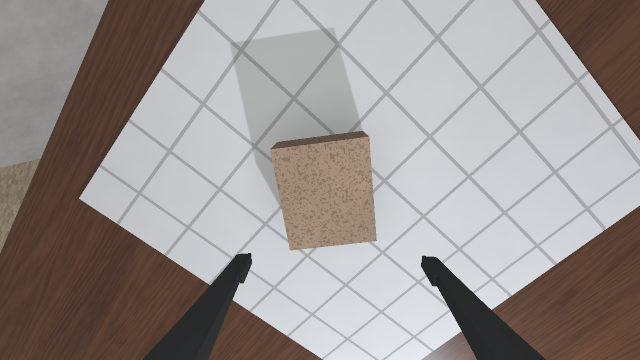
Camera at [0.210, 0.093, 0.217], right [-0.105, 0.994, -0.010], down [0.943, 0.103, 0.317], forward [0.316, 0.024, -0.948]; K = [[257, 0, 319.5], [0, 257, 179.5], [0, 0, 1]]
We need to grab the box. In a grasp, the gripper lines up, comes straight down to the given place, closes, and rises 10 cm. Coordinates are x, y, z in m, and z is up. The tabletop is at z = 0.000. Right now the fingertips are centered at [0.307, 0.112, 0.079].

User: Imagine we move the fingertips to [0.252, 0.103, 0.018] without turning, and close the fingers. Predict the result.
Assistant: It's held firmly, and lifts cleanly.
